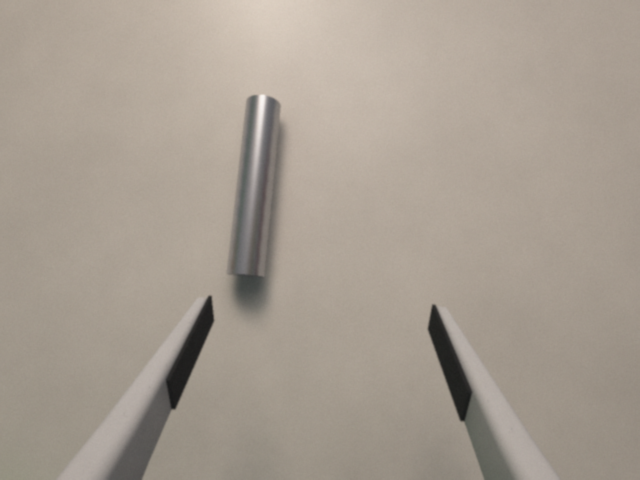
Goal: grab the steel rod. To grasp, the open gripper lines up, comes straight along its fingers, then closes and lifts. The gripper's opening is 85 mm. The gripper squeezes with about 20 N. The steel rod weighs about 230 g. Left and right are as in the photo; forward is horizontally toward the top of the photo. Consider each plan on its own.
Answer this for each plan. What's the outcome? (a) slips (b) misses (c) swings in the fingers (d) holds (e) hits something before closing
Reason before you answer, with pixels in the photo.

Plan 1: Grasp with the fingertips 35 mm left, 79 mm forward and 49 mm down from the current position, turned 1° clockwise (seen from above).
Open fingertips: (180, 160) and (333, 168)
Their height above the table: 9 mm
Way in: clear.
The fingers overlap it by 17 mm from their tips.
Width at the pads: 19 mm
Once gripped, the pads press on it head-on.
Weight: about 230 g
Center of mass: (254, 186)
The pads can hold that.
Answer: d

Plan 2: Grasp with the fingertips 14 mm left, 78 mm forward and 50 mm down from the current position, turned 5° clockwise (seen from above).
Open fingertips: (219, 158) and (372, 177)
Their height above the table: 8 mm
Way in: clear.
The fingers overlap it by 17 mm from their tips.
Width at the pads: 20 mm
Once gripped, the pads press on it about 10° from head-on.
Weight: about 230 g
Center of mass: (254, 186)
The pads can hold that.
Answer: d

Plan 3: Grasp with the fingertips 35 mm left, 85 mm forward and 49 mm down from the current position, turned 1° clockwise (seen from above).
Open fingertips: (181, 150) and (334, 159)
Their height above the table: 9 mm
Way in: clear.
The fingers overlap it by 16 mm from their tips.
Width at the pads: 19 mm
Once gripped, the pads press on it head-on.
Weight: about 230 g
Center of mass: (254, 186)
The pads can hold that.
Answer: d

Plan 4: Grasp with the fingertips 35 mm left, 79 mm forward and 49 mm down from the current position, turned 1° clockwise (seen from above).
Open fingertips: (181, 161) and (334, 170)
Their height above the table: 9 mm
Way in: clear.
The fingers overlap it by 17 mm from their tips.
Width at the pads: 19 mm
Once gripped, the pads press on it head-on.
Weight: about 230 g
Center of mass: (254, 186)
The pads can hold that.
Answer: d

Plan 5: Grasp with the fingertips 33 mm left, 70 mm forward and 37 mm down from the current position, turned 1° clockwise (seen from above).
Open fingertips: (174, 169) and (338, 178)
Their height above the table: 21 mm
Way in: clear.
The fingers overlap it by 2 mm from their tips.
They meet a corner or a slope.
That's too steep for friction to hold.
Answer: a

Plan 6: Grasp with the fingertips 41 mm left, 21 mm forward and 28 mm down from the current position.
Open fingertips: (144, 263) and (323, 270)
Their height above the table: 30 mm
Way in: clear.
Between the pads: nothing. They close 8 mm short of it.
Answer: b
